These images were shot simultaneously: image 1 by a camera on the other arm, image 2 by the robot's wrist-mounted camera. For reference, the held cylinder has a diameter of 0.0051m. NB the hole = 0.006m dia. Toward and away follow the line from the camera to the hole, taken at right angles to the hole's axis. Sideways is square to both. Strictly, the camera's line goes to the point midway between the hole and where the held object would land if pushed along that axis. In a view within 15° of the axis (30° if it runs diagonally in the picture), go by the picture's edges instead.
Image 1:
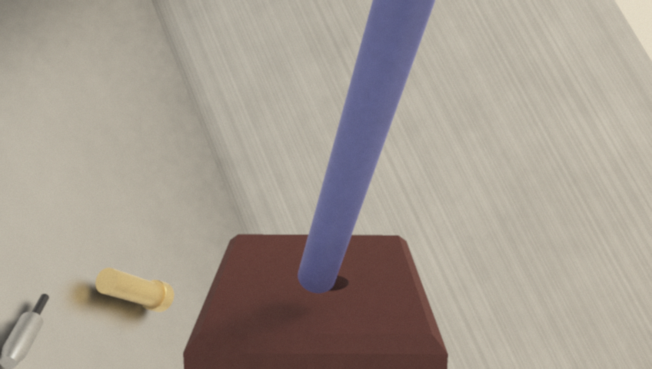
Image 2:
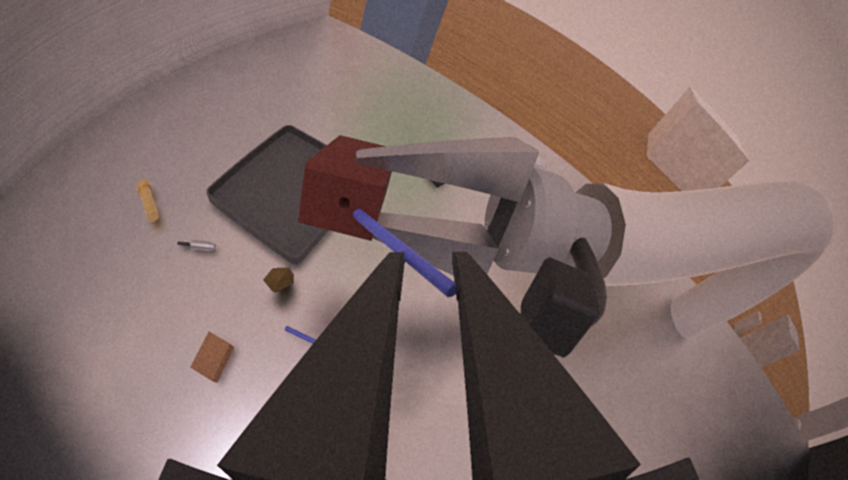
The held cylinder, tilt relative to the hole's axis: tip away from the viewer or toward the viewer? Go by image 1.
Away

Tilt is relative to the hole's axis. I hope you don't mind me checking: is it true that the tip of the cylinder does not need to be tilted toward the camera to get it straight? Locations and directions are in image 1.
No

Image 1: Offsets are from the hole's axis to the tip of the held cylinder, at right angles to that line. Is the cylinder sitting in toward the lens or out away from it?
in

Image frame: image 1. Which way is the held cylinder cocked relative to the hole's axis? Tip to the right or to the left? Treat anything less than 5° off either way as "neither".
Left

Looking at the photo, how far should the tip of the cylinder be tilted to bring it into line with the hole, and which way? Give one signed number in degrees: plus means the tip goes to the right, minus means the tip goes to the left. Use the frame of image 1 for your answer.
10°
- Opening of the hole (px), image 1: (329, 282)
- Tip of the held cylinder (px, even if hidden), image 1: (315, 278)
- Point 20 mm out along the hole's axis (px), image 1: (330, 150)
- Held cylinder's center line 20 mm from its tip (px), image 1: (346, 180)
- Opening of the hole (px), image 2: (344, 202)
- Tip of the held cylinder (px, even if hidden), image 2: (357, 213)
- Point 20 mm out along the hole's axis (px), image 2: (333, 221)
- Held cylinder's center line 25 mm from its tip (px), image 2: (381, 233)
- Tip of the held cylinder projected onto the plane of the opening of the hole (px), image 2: (359, 210)
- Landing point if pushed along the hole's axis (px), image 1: (315, 306)
